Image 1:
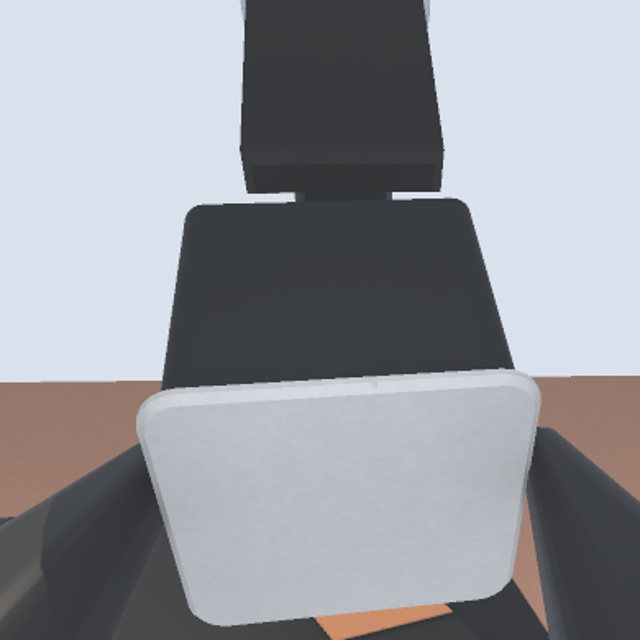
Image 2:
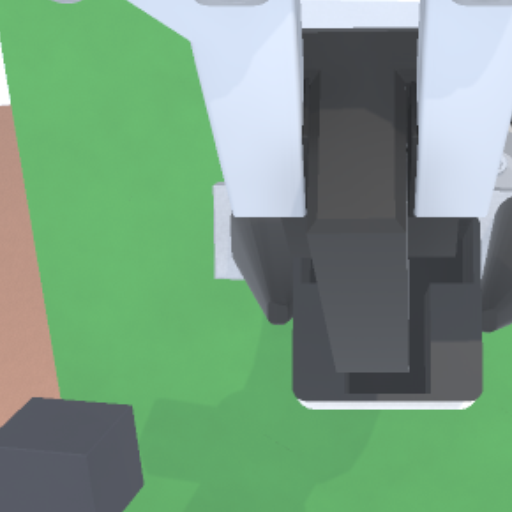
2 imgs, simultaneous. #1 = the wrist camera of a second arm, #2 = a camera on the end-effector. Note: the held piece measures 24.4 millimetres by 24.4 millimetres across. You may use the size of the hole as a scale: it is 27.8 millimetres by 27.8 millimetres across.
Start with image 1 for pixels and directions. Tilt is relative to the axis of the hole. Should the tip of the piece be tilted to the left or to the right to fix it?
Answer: The tip should be tilted to the right.
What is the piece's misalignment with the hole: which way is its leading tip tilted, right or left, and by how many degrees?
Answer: Left, 2 degrees
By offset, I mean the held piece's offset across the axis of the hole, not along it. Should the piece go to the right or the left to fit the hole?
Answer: It should go to the left.
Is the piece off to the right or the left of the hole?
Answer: It's off to the right.
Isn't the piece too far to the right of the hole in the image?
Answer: Yes
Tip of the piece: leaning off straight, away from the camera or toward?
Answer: Away
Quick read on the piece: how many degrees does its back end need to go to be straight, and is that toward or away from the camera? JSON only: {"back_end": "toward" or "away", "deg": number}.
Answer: {"back_end": "away", "deg": 14}
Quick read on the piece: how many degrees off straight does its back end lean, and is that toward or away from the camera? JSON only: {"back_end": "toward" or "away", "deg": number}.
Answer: {"back_end": "toward", "deg": 14}
